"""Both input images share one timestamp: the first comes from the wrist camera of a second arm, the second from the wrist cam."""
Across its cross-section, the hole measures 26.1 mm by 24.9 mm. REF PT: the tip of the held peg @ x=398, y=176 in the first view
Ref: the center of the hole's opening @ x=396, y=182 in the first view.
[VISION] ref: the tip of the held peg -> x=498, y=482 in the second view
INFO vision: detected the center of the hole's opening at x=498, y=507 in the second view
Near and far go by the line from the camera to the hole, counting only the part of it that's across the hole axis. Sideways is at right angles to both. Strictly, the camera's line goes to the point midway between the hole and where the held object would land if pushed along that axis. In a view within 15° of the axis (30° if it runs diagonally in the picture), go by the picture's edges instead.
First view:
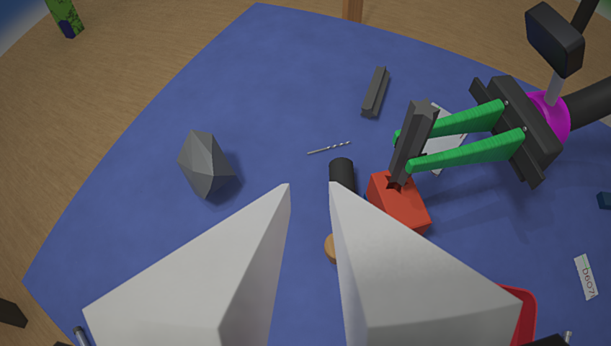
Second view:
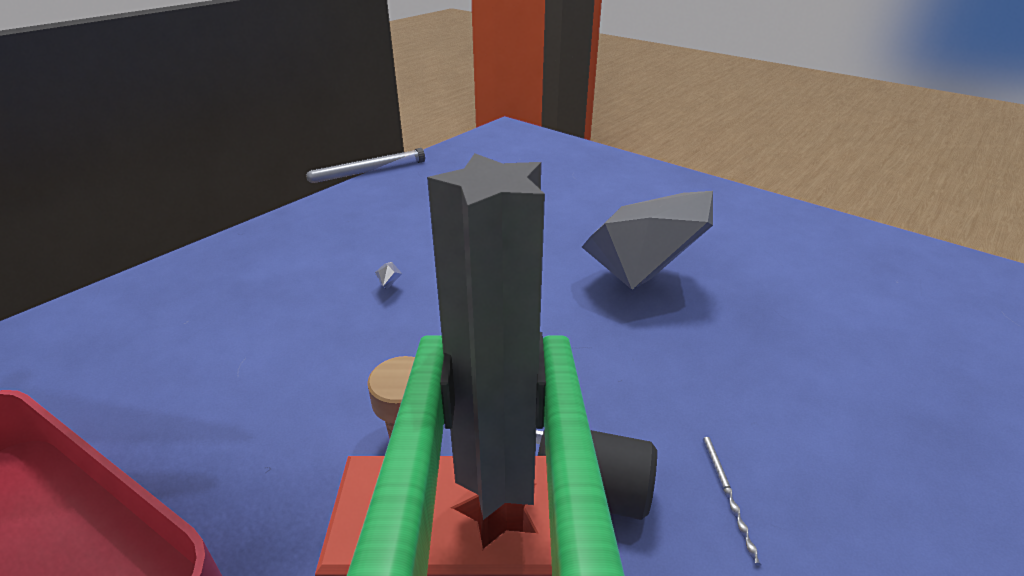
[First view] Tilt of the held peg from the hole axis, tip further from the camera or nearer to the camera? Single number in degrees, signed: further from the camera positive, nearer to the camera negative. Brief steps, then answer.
Tip at x=398, y=176
50 mm back along its center line: x=410, y=145
If it were straight, that would be at x=410, y=145
The difference has a component of 0.1 px nearer to the camera
At about 0.9 px/mm, that's 0.1 / 0.9 = 0.1 mm
Its top leans asin(0.1 / 50) = 0° that way
=> 0
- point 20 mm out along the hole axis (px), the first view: x=400, y=171
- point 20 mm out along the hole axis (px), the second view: x=497, y=465
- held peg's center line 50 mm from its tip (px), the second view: x=495, y=354
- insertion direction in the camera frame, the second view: [0.00, 0.81, 0.58]
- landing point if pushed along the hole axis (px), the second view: x=498, y=507
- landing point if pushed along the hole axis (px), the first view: x=395, y=182
